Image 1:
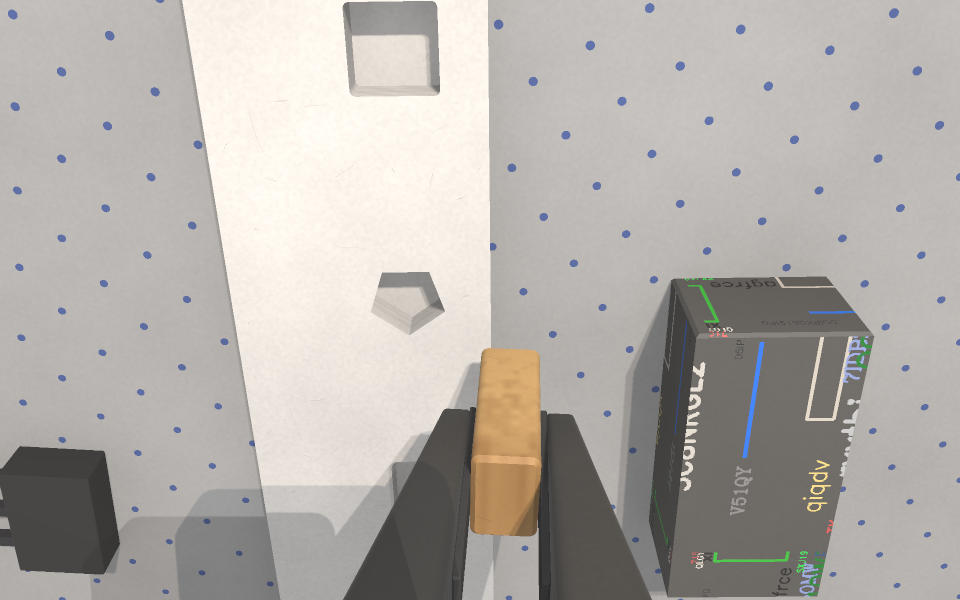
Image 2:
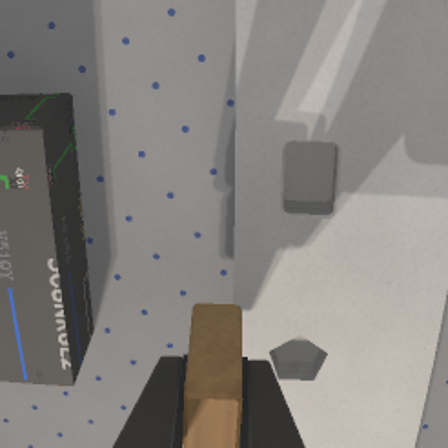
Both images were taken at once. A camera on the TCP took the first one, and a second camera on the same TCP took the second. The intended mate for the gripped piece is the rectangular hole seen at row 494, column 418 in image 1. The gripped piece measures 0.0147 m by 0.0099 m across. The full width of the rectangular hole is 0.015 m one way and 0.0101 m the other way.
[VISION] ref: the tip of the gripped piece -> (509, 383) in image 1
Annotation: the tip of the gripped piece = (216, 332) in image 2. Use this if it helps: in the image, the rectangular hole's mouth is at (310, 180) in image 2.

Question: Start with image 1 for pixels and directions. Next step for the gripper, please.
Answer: Tilt the gripped piece's rear end 3 degrees right, pivoting on its leading end. Move the gripped piece 16 mm left and 32 mm away from the camera. Then guide it straight in.
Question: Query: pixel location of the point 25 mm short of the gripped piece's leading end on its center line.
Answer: (505, 478)
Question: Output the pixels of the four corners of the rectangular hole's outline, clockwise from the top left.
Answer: (390, 464), (443, 463), (445, 523), (395, 523)
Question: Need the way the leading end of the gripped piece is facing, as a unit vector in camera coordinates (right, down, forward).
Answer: [0.05, -0.48, 0.88]
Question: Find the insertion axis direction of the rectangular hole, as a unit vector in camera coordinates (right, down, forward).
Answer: [0.01, -0.46, 0.89]
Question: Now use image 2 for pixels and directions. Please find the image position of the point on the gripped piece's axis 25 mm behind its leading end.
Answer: (212, 411)
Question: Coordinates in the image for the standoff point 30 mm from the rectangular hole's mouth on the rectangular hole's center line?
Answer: (318, 255)
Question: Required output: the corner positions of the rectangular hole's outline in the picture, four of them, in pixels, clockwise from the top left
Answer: (285, 143), (339, 145), (333, 216), (282, 214)
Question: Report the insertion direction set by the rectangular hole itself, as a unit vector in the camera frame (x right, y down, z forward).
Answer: [0.10, -0.49, 0.87]
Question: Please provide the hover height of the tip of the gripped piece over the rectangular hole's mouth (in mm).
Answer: 8 mm
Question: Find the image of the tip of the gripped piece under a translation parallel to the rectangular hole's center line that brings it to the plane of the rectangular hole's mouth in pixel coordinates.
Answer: (218, 311)
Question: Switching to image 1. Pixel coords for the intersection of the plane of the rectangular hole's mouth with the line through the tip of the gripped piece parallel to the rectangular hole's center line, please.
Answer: (508, 359)
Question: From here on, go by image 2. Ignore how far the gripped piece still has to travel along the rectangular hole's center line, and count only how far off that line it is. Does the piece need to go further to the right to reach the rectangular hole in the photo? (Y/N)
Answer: Y
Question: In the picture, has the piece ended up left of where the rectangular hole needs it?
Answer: Yes
